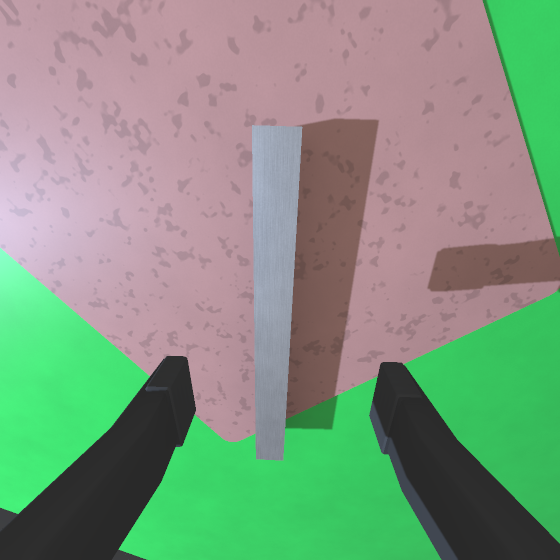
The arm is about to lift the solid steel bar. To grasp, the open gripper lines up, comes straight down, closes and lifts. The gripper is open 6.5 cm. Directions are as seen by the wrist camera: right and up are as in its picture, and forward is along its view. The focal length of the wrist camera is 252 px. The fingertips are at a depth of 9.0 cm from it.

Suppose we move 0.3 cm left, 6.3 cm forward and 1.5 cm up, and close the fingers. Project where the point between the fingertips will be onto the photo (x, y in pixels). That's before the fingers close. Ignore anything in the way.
(277, 318)

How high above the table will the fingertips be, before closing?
1.8 cm

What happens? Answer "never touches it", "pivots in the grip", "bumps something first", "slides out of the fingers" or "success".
success

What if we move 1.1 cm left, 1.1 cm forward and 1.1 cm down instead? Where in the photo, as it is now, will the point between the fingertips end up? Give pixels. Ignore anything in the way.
(254, 402)

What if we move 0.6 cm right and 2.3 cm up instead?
(299, 322)

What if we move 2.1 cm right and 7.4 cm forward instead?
(313, 338)

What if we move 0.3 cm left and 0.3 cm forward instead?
(273, 384)
